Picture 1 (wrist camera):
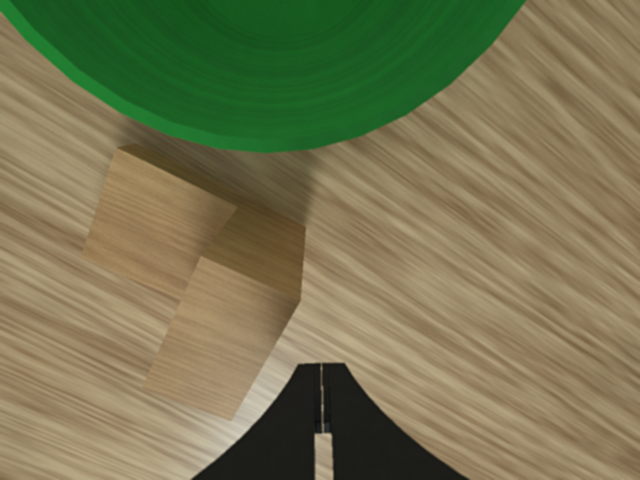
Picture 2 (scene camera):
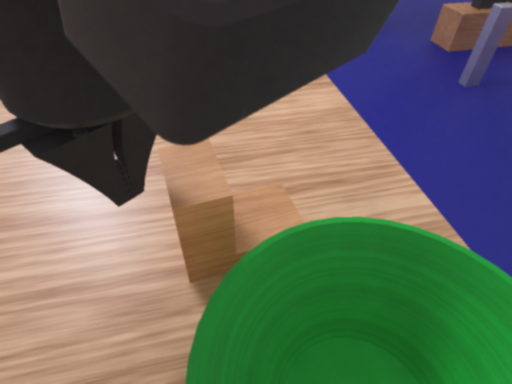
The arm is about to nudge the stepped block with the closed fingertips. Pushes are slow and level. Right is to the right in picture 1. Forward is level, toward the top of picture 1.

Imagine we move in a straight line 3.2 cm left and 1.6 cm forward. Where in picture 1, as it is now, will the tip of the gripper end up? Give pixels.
(226, 329)

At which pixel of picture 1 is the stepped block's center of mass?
(216, 271)

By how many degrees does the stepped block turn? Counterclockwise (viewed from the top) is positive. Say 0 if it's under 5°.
0

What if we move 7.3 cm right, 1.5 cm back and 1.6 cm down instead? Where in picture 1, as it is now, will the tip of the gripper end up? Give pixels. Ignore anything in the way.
(500, 368)

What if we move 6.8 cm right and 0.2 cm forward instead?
(516, 361)

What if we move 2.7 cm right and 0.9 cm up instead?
(404, 384)
